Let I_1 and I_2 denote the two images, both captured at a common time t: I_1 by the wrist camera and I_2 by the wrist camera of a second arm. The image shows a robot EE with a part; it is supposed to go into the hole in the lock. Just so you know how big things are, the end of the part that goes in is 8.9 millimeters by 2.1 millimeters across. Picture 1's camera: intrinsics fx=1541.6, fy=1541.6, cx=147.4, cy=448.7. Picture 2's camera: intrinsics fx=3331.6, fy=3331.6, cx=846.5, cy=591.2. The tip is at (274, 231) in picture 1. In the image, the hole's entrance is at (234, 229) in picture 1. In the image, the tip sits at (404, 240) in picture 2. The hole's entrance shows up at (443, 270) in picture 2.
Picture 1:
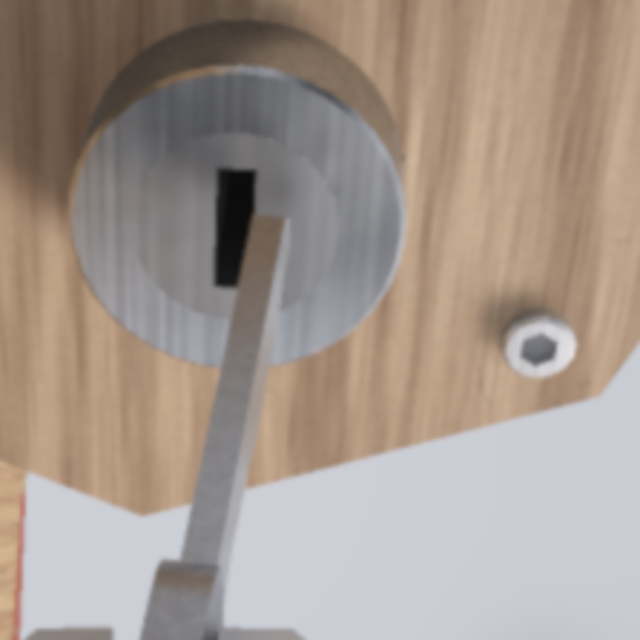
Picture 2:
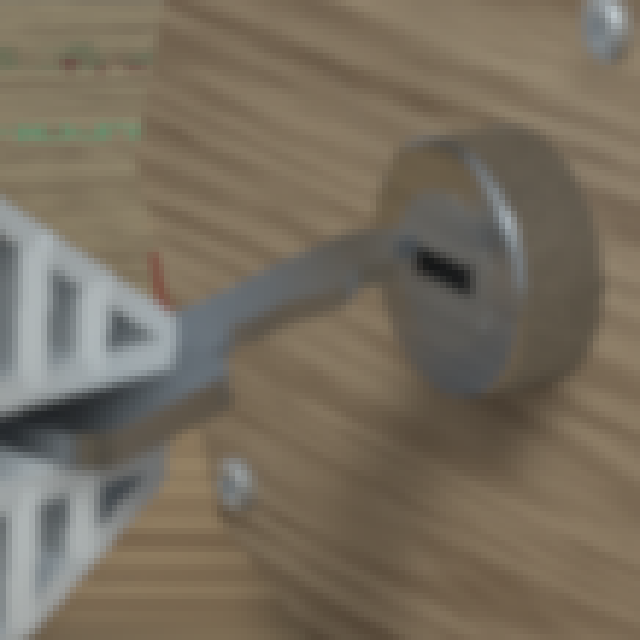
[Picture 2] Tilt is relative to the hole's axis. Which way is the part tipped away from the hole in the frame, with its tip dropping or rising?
rising

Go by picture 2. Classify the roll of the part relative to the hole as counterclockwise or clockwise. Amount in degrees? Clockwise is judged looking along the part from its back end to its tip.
0.0°

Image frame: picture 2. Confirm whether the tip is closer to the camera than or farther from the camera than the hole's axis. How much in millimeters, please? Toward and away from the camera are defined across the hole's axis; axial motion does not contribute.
farther, 0.5 mm

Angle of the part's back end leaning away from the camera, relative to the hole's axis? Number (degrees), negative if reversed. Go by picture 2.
-14.9

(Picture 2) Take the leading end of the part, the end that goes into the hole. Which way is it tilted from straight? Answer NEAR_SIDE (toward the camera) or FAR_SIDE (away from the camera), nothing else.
FAR_SIDE
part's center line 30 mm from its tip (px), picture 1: (201, 599)
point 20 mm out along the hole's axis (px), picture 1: (215, 381)
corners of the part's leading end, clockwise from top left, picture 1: (259, 215), (290, 219), (289, 246), (259, 243)
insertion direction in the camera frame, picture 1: [0.10, -0.58, 0.81]
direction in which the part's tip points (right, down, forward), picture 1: [0.19, -0.79, 0.58]
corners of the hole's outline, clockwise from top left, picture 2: (414, 242), (473, 269), (474, 298), (414, 271)
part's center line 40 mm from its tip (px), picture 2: (95, 395)
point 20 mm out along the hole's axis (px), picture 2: (252, 308)
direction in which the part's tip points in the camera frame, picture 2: [0.53, -0.39, 0.75]
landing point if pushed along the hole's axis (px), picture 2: (433, 235)
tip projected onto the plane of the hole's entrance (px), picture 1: (276, 210)
